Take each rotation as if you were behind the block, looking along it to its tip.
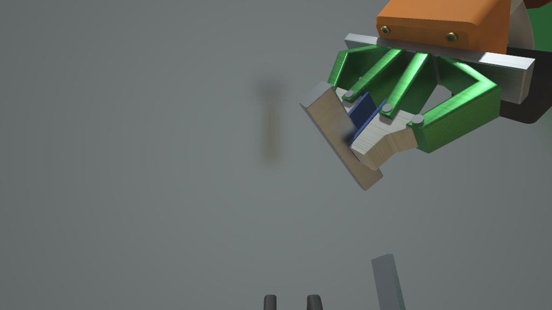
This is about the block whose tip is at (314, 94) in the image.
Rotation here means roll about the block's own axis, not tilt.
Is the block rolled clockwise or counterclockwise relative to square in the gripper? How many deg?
counterclockwise, 9.4 deg

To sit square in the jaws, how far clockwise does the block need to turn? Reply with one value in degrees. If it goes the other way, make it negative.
9.4
